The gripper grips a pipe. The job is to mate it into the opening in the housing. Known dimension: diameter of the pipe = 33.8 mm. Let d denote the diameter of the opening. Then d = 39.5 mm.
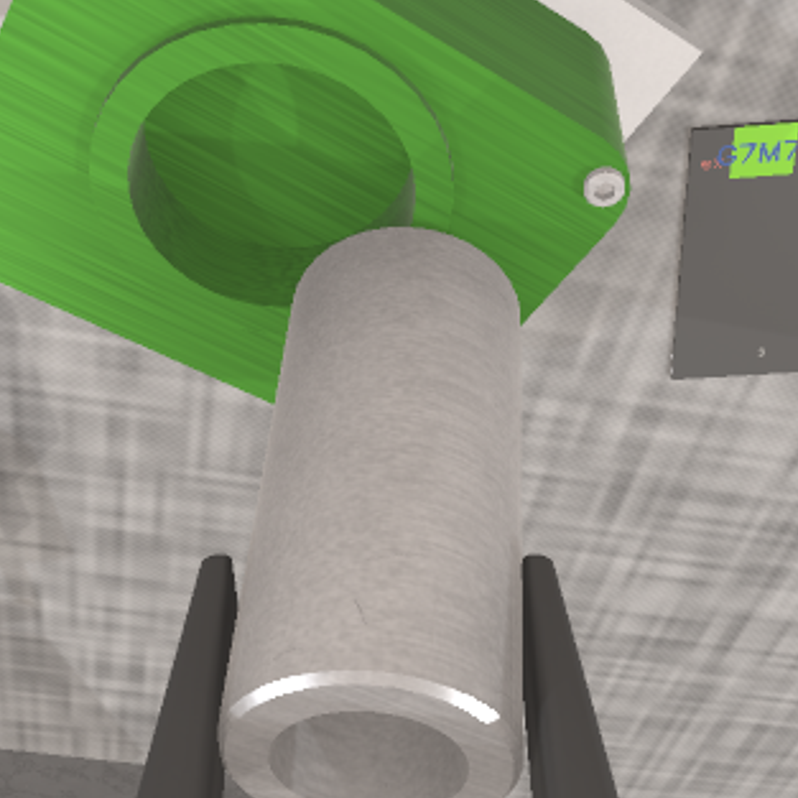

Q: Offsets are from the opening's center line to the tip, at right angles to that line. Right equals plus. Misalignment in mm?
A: 20.3 mm
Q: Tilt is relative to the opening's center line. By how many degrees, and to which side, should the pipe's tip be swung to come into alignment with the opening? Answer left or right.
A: 2.4 degrees, left
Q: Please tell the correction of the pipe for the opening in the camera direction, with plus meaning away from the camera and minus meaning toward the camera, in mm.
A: -18.8 mm
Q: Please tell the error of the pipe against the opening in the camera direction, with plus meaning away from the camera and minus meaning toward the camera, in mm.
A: +18.8 mm
